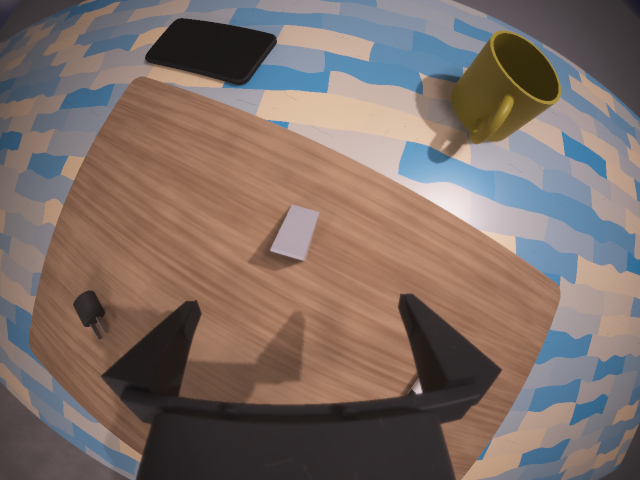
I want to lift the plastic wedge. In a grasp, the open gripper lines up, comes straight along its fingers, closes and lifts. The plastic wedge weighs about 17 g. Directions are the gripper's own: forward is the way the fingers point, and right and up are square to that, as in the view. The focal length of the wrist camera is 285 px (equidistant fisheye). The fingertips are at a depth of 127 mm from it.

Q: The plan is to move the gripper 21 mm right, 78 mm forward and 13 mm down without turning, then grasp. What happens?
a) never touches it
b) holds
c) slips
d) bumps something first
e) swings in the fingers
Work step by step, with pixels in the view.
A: Open fingertips: [264, 245] and [396, 239]
Their height above the table: 21 mm
Way in: clear.
The fingers overlap it by 21 mm from their tips.
Width at the pads: 23 mm
Once gripped, the pads press on it head-on.
Weight: about 17 g
Center of mass: [295, 238]
The pads can hold that.
Answer: b

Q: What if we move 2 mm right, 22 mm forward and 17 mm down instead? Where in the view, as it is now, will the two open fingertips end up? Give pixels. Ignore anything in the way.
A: [221, 301] and [388, 295]

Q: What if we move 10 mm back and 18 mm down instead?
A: [204, 346] and [398, 341]
